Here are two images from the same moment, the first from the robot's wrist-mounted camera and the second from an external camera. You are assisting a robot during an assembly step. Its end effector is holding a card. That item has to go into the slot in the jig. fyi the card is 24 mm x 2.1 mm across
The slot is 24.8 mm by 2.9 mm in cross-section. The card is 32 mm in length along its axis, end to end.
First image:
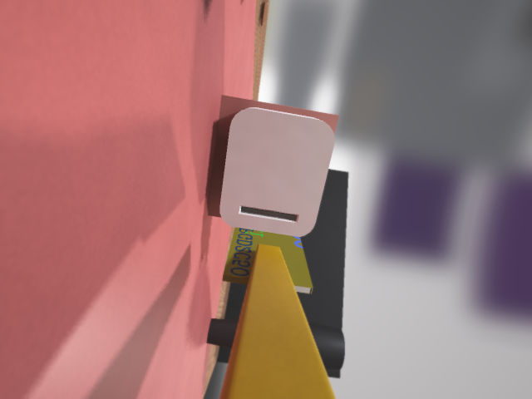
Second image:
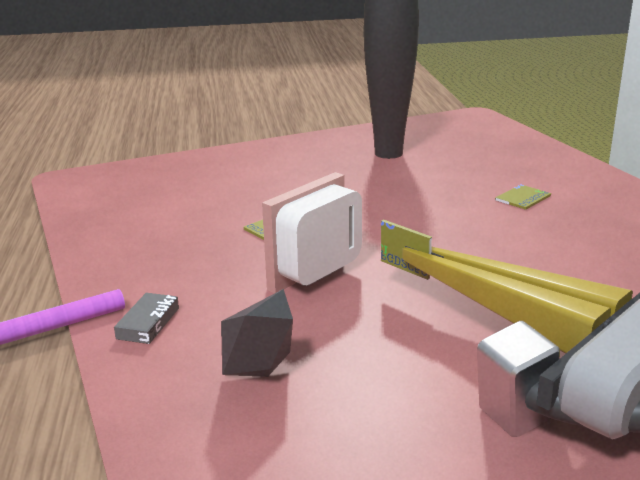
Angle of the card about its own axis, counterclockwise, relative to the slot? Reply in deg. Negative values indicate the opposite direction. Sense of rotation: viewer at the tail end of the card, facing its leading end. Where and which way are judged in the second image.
0
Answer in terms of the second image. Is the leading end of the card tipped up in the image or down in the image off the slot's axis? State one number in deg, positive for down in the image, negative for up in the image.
0
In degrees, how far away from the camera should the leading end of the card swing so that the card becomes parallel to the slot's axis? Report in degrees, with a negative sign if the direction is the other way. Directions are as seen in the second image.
-1
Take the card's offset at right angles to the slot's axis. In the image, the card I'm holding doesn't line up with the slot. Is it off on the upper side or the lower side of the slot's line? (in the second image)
lower
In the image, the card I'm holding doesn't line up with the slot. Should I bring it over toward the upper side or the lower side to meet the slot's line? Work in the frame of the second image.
upper
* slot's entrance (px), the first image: (269, 214)
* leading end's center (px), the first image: (267, 234)
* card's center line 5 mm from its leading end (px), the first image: (267, 240)
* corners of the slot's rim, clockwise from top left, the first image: (241, 206), (297, 215), (296, 221), (240, 212)
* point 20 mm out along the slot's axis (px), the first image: (269, 233)
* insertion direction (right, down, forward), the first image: [0.01, -0.32, 0.95]
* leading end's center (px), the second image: (382, 240)
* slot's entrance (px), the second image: (351, 227)
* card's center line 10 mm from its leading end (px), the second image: (396, 246)
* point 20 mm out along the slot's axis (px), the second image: (379, 237)
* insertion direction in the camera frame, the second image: [-0.73, -0.29, 0.62]
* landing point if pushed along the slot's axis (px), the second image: (350, 228)
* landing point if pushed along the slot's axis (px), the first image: (267, 212)
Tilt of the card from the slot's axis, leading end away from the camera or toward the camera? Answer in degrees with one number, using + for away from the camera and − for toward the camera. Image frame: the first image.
+1
